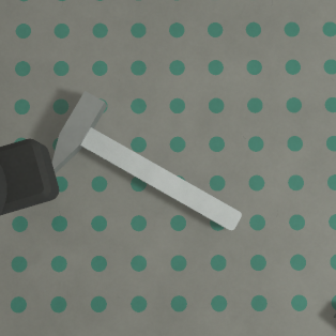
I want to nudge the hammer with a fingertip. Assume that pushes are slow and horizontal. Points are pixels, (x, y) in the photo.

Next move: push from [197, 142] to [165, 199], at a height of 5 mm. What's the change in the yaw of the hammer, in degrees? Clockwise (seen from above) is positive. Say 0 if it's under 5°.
19
